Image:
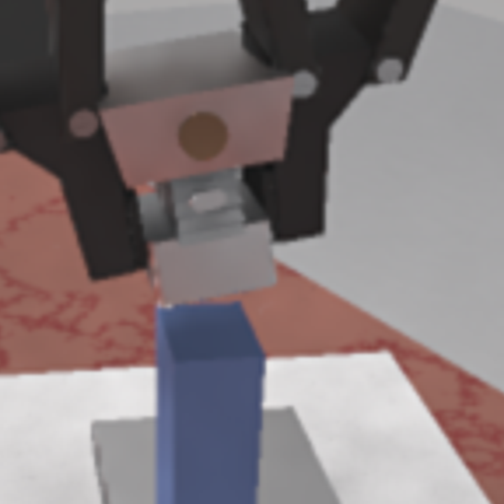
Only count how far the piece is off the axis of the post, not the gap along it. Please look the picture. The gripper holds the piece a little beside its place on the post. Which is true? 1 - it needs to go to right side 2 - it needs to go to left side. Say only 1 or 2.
1
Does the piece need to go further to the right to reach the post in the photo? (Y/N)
Y
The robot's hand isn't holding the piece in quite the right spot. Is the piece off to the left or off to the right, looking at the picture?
It's off to the left.
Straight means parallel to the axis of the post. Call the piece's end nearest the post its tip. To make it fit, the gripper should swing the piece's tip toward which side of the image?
Left
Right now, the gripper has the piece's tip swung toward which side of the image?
Right
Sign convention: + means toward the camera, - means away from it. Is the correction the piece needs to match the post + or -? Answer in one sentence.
The correction is -.
